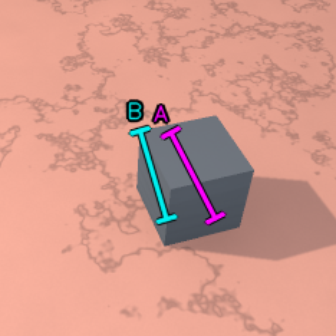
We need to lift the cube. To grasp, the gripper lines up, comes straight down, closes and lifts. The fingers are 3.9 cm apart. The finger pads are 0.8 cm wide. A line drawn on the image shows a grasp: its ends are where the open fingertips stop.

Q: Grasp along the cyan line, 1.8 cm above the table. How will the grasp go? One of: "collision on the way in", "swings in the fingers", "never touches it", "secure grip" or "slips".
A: secure grip
